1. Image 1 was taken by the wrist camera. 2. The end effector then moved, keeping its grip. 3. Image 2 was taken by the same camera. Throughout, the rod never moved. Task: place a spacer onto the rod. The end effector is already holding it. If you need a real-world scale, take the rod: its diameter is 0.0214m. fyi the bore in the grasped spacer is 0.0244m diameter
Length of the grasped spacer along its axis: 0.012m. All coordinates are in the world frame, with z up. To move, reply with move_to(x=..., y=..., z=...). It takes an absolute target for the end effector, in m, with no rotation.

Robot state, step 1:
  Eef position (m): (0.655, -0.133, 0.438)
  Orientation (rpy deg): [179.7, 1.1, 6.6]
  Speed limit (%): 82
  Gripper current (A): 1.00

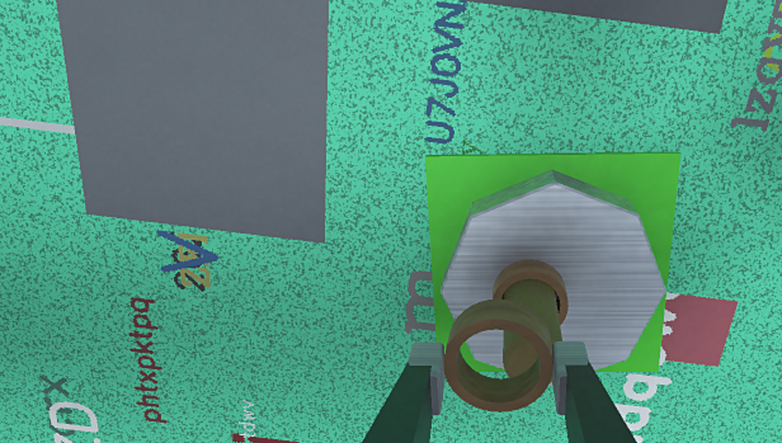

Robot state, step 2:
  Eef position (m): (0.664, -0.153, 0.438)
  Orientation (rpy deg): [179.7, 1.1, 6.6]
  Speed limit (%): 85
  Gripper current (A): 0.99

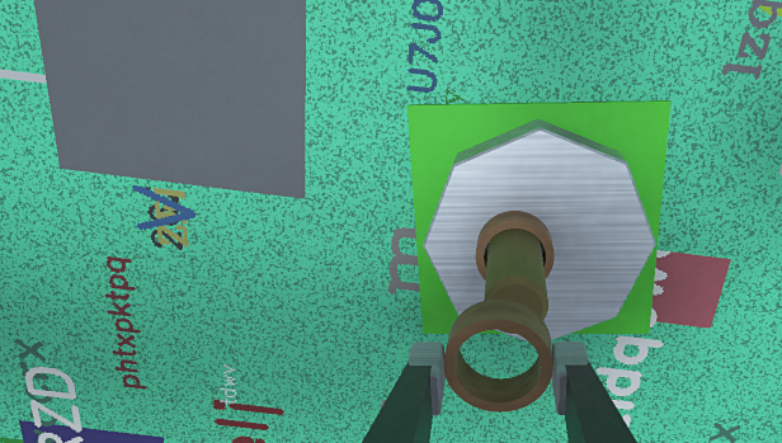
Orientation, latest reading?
[179.7, 1.1, 6.6]

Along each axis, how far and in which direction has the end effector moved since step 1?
(0.009, -0.020, 0.000)

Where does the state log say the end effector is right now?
(0.664, -0.153, 0.438)

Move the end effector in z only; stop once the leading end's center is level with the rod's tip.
move_to(x=0.664, y=-0.153, z=0.420)
